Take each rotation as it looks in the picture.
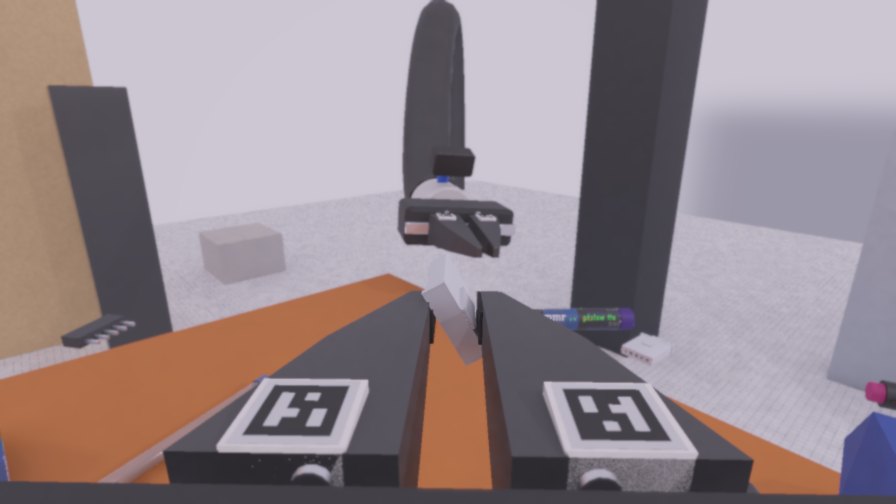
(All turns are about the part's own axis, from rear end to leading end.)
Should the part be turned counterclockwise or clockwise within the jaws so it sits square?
clockwise
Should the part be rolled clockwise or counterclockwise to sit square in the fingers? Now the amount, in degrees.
29° clockwise
